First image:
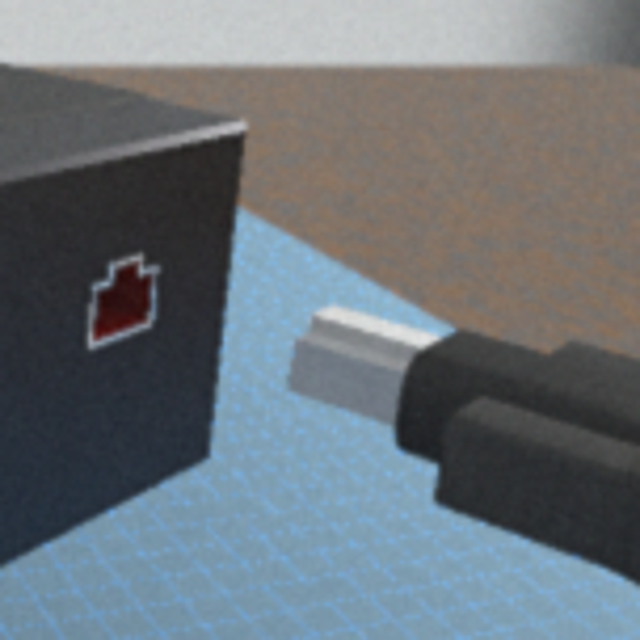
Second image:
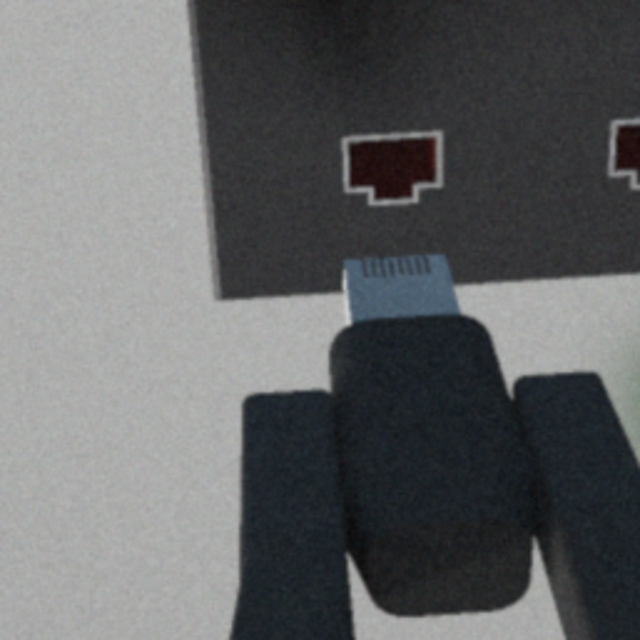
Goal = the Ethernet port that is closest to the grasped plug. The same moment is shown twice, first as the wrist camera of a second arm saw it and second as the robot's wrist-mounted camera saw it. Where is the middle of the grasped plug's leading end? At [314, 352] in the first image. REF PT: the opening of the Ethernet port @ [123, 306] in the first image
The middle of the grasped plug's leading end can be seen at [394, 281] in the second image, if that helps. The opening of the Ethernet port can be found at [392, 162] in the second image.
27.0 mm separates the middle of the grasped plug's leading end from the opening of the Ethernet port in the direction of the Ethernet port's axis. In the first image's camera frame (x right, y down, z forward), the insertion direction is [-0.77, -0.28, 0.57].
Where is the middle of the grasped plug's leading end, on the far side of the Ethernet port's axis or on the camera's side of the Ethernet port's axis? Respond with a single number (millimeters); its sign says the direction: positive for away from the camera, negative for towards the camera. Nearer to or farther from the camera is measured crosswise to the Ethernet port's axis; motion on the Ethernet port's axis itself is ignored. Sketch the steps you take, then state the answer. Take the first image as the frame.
The first image: tip at [314, 352], Ethernet port at [123, 306]
The second image: tip at [394, 281], Ethernet port at [392, 162]
Let g be the gap along the axis, d the offset away from the first image's camera, and s the offset downward in the first image
s ≈ -2.1 mm
In the first image it looks 23.6 mm out along the axis: 0.83 g + 0.56 d = 23.6
In the second image it looks -3.1 mm across the axis (right is positive): -0.83 d + 0.56 s = -3.1
Solving: g = 26.9 mm, d = 2.3 mm
So: +2.3

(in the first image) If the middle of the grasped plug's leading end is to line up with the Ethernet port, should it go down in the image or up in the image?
down

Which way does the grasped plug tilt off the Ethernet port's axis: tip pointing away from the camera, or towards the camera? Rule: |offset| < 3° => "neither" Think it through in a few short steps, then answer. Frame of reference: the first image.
Tip at [314, 352]
10 mm back along its center line: [389, 376]
If it were straight, that would be at [389, 376]
The difference has a component of 0.1 px away from the camera
At about 3.43 px/mm, that's 0.1 / 3.43 = 0.0 mm
Its tail end leans asin(0.0 / 10) = 0° that way
So: neither
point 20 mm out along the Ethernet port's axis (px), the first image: [251, 349]
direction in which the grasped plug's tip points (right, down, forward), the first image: [-0.78, -0.27, 0.57]
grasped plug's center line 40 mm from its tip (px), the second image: [448, 559]
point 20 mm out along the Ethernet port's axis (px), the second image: [411, 239]
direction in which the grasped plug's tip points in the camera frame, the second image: [-0.04, -0.37, 0.93]
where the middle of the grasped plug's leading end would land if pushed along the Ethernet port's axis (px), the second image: [371, 170]
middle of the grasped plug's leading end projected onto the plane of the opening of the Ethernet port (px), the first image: [137, 294]
